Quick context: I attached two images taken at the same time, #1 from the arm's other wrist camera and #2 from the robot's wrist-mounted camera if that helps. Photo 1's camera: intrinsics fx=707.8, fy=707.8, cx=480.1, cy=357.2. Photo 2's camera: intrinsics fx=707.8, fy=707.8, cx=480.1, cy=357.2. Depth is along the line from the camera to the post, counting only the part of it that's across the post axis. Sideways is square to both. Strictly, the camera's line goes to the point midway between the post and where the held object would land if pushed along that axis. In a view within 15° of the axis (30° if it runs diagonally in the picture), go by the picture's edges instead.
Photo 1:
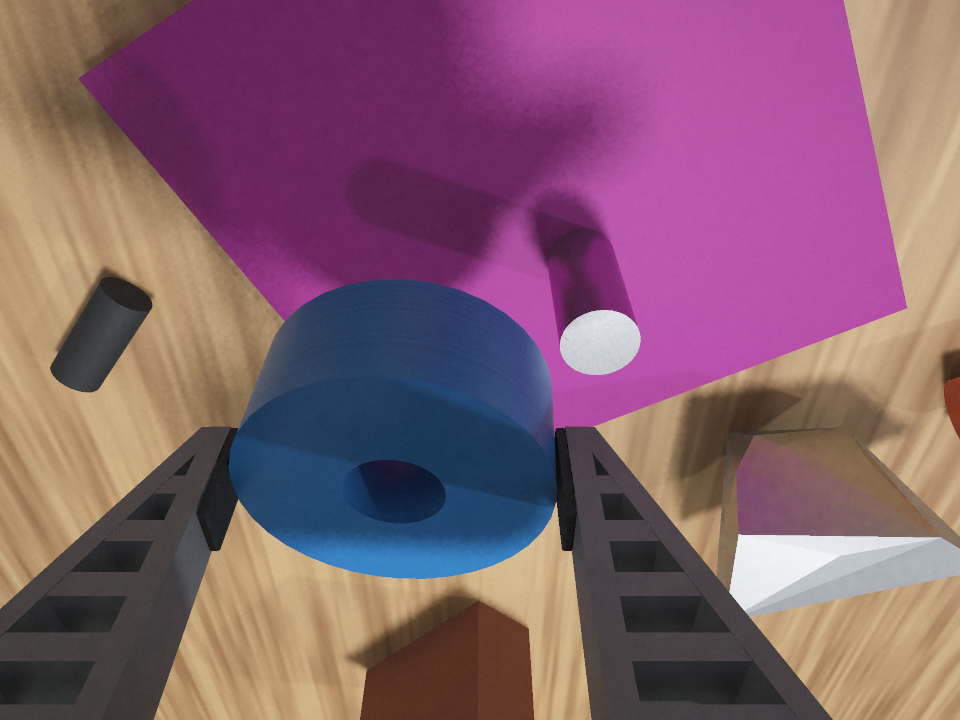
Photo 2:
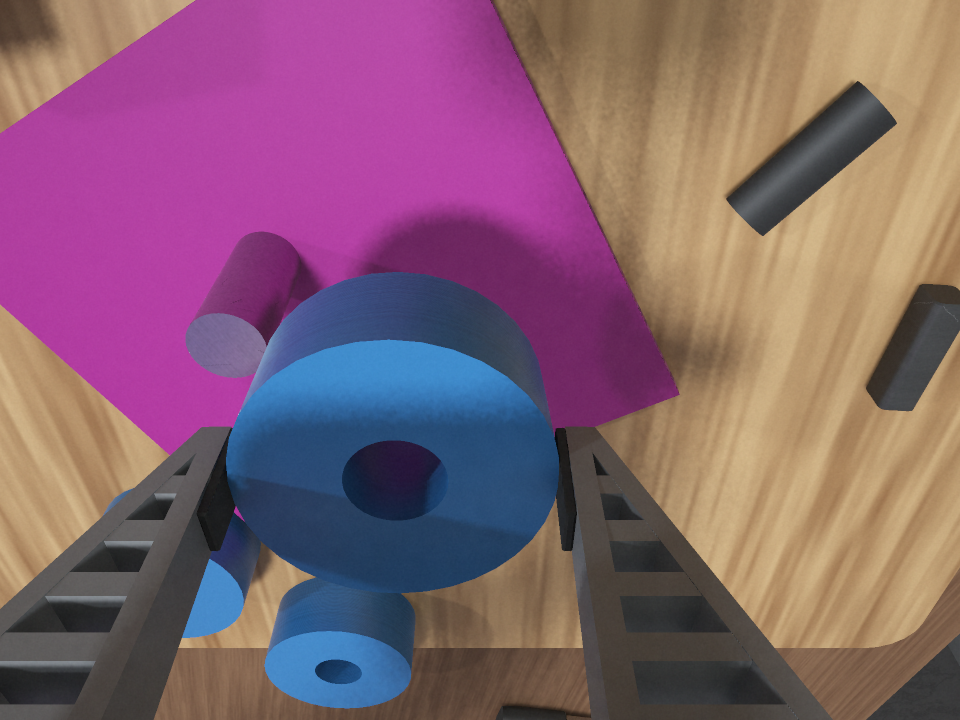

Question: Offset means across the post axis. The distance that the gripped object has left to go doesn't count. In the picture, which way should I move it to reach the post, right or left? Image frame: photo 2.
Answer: left
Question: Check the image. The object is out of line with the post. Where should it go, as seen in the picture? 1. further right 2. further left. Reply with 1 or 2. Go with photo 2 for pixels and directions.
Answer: 2
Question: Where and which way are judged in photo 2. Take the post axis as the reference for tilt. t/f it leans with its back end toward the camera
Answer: true
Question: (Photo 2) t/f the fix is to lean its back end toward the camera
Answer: false
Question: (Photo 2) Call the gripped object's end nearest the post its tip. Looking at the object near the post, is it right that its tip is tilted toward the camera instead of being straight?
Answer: No
